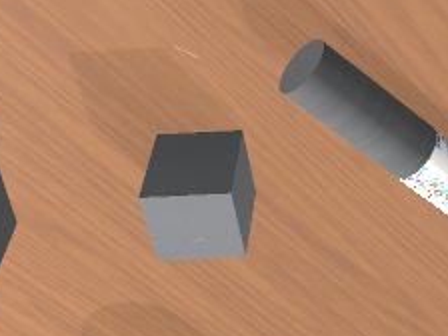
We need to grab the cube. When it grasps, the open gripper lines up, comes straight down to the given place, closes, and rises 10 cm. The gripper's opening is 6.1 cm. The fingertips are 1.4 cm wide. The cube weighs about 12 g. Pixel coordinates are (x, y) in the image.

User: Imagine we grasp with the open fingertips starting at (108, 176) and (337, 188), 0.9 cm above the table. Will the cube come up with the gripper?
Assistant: Yes
